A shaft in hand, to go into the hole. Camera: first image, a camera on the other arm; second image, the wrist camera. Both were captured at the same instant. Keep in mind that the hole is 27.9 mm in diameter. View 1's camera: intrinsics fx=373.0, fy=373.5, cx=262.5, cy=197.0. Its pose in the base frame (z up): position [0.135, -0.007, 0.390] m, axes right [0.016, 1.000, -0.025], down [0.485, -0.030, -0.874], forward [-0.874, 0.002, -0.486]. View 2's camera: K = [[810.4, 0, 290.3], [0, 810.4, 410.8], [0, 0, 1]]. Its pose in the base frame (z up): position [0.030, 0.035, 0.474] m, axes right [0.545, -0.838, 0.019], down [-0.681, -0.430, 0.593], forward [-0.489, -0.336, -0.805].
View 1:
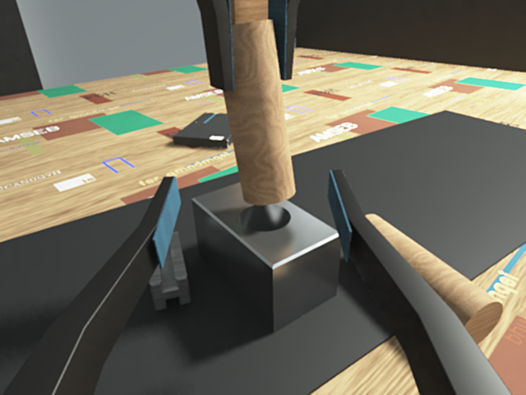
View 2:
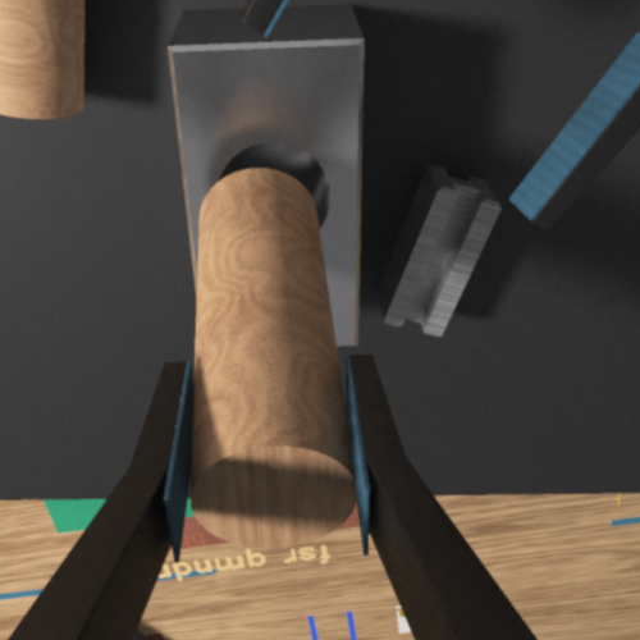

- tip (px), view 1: (269, 194)
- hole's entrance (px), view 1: (264, 216)
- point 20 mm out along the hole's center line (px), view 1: (263, 183)
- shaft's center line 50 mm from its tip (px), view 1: (253, 96)
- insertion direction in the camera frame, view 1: [0.02, 0.87, 0.49]
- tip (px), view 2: (258, 221)
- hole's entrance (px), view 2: (273, 199)
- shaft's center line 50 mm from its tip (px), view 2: (267, 370)
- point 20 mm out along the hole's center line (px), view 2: (273, 233)
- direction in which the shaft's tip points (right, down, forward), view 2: [-0.06, -0.73, 0.69]
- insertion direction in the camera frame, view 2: [-0.02, -0.59, 0.80]
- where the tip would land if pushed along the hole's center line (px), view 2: (259, 200)
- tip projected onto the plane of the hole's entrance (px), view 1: (269, 214)
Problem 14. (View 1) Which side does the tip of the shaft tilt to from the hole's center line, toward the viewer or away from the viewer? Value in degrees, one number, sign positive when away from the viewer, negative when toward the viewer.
-7
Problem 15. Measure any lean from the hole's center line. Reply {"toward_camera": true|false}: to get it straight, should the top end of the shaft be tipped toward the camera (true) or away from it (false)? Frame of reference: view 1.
{"toward_camera": true}
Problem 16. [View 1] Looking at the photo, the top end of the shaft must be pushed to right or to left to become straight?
right
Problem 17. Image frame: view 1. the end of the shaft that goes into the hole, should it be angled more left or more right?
left
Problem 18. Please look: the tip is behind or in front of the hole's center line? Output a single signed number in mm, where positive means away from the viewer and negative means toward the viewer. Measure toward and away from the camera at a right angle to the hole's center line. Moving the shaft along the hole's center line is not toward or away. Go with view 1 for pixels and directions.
2.2
